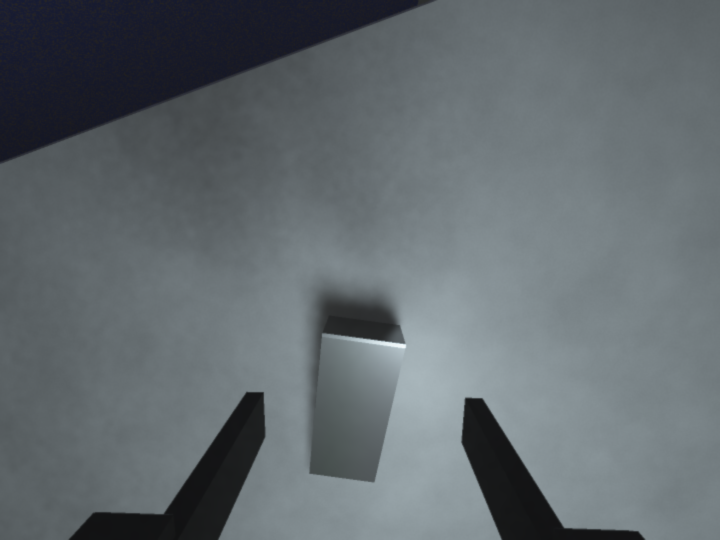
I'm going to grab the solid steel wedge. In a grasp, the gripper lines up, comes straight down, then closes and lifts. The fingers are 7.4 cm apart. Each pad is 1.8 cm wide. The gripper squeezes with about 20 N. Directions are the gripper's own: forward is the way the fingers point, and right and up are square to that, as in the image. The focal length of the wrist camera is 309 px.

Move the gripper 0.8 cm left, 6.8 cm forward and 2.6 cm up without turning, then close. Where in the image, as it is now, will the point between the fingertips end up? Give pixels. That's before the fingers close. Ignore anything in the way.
[352, 299]

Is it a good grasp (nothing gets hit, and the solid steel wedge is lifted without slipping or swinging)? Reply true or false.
false

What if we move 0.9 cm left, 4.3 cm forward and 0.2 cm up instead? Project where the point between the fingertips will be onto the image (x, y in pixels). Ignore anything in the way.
[346, 357]

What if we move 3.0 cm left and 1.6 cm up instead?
[283, 373]

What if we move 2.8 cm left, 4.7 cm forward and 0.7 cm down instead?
[312, 368]

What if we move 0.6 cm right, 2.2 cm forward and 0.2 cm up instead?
[376, 379]
